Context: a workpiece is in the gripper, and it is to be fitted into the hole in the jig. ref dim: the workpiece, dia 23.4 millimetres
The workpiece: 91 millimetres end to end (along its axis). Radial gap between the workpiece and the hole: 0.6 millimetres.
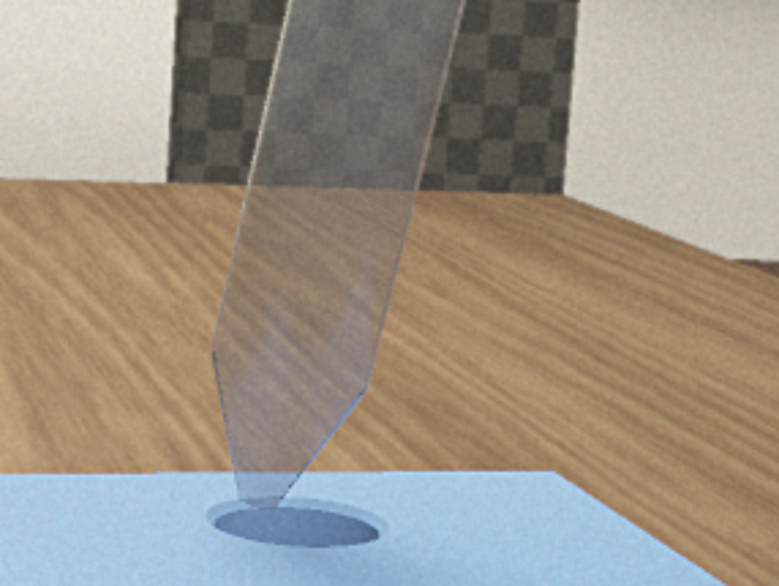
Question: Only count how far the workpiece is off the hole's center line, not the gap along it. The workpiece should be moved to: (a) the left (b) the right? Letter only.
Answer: b
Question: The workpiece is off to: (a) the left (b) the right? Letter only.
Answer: a
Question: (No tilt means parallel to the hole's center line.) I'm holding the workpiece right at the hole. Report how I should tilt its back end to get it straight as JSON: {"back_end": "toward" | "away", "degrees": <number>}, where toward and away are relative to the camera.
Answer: {"back_end": "away", "degrees": 8}
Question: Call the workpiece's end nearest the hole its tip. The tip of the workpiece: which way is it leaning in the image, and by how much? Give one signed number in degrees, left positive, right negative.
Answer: 9°
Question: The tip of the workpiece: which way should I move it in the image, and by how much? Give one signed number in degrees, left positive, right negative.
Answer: -9°
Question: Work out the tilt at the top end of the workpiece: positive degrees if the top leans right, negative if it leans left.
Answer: +9°
